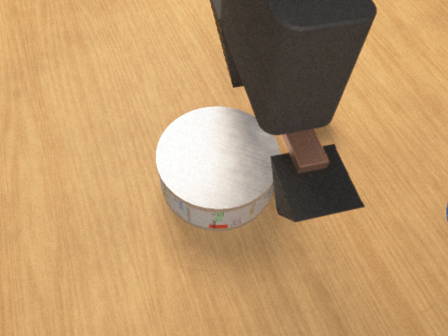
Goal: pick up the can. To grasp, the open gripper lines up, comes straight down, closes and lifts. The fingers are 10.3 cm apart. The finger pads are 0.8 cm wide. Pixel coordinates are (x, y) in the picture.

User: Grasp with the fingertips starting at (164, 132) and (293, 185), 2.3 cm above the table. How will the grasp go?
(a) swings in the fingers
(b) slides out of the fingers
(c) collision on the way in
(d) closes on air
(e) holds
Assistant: e
